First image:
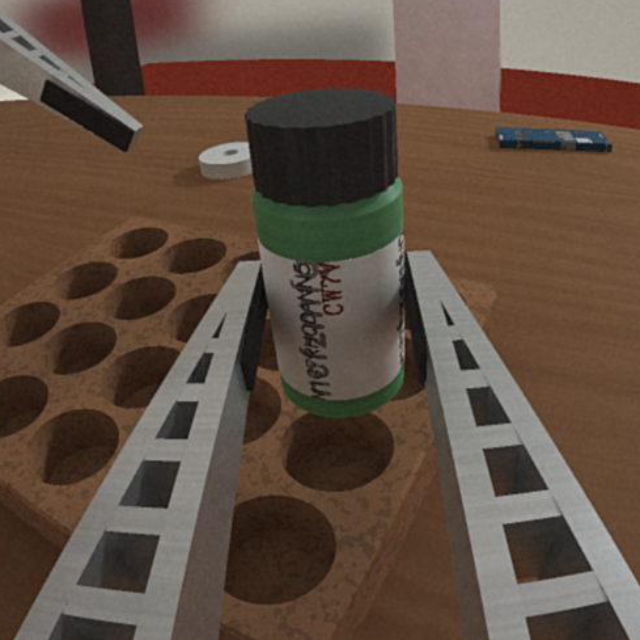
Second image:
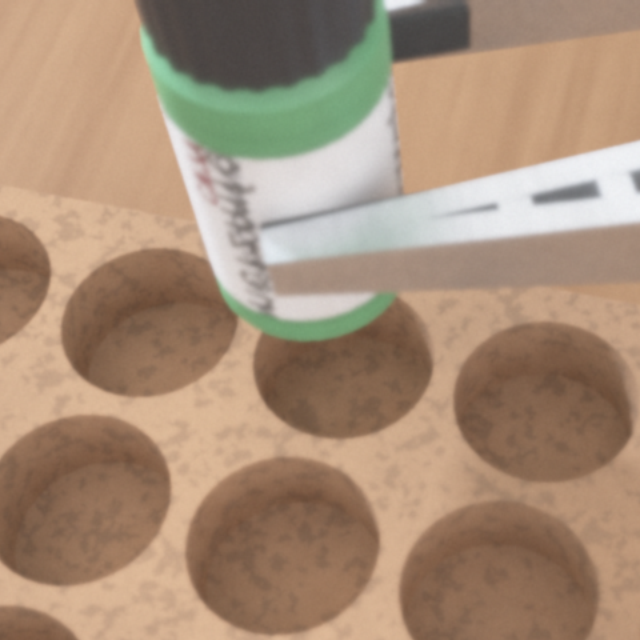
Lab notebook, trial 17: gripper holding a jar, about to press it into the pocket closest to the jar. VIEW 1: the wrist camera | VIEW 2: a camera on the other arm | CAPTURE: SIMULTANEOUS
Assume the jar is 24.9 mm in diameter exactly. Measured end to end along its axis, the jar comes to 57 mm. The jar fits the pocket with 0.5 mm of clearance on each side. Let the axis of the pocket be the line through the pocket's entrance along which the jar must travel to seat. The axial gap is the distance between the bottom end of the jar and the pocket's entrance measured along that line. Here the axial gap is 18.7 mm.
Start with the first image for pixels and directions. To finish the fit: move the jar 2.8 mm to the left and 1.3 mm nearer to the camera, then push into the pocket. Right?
Yes. It's already straight, so go ahead.
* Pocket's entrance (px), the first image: (336, 445)
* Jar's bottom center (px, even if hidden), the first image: (343, 380)
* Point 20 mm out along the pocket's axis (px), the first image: (329, 381)
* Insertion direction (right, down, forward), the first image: [0.06, 0.87, 0.50]
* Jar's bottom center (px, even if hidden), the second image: (314, 268)
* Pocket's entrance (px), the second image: (343, 359)
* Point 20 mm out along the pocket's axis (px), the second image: (328, 276)
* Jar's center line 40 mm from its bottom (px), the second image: (267, 37)
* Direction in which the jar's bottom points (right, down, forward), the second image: [0.04, 0.45, 0.89]
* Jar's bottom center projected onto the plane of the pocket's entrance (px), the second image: (329, 345)
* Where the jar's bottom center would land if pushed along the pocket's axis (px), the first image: (348, 440)
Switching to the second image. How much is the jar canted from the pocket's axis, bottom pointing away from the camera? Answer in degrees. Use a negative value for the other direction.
0
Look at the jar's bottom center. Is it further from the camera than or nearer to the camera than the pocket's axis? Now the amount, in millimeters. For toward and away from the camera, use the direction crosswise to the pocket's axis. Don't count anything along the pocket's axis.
Further, 2.7 mm
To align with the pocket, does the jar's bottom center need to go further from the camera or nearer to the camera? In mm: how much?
Nearer, 2.7 mm
